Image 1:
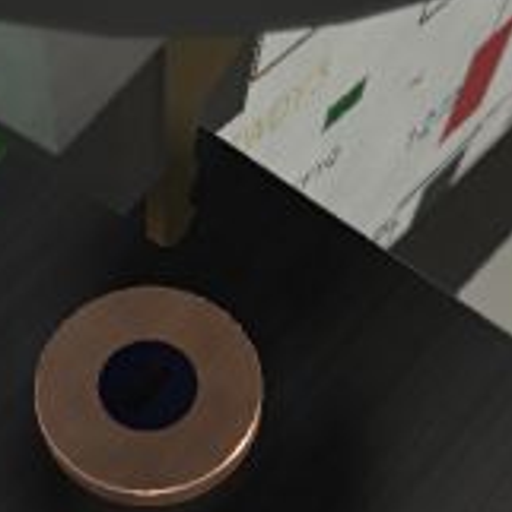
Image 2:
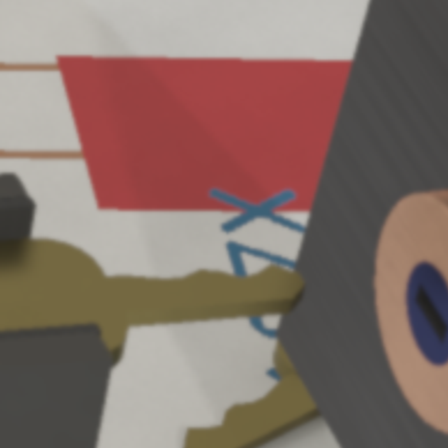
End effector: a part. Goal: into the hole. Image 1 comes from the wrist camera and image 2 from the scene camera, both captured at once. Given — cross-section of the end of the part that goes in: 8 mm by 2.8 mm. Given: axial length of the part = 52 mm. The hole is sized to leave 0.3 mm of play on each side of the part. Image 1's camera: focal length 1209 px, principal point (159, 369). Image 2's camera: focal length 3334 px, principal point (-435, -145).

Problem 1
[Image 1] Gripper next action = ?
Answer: Swing the part's back end 2 degrees left, pivoting on its leading end. Roll it 5 degrees clockwise, as seen from its back end. Shift the part 5.1 mm left and 18.3 mm to the near side. Then push it straight in.
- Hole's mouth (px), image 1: (147, 385)
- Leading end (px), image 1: (172, 233)
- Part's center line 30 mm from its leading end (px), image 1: (175, 92)
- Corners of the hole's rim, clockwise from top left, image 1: (158, 356), (177, 370), (136, 413), (118, 399)
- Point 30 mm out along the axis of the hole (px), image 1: (135, 282)
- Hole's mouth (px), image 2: (431, 313)
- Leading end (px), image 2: (300, 286)
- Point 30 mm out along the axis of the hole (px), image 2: (221, 341)
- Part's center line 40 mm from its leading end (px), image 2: (20, 309)
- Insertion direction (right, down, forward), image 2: [0.97, -0.09, 0.23]
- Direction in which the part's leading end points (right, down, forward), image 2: [0.98, -0.05, 0.20]
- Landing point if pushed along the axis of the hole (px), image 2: (363, 278)
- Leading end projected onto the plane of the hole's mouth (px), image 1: (174, 267)
